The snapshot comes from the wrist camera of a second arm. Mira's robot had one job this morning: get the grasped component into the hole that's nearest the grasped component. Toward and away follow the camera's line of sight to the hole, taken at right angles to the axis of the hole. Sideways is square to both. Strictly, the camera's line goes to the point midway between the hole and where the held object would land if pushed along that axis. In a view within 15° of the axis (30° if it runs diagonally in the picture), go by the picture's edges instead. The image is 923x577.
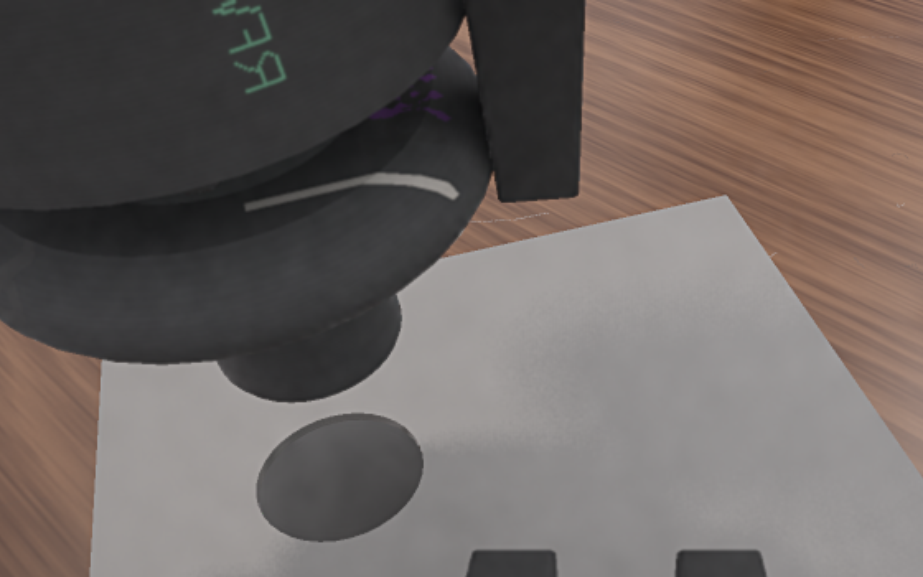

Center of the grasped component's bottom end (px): (313, 337)
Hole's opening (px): (340, 473)
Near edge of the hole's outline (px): (364, 533)
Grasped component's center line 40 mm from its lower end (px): (177, 39)
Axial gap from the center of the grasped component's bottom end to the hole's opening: 2.16 cm
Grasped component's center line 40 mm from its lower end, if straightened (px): (189, 30)
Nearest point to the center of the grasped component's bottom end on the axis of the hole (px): (293, 368)
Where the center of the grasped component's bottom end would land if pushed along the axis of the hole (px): (355, 444)

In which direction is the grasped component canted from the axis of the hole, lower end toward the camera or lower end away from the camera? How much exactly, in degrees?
Away, 2°

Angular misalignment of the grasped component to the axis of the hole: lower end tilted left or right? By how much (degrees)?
Right, 2°

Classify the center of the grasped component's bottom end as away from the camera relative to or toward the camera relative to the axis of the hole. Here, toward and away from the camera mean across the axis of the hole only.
Away
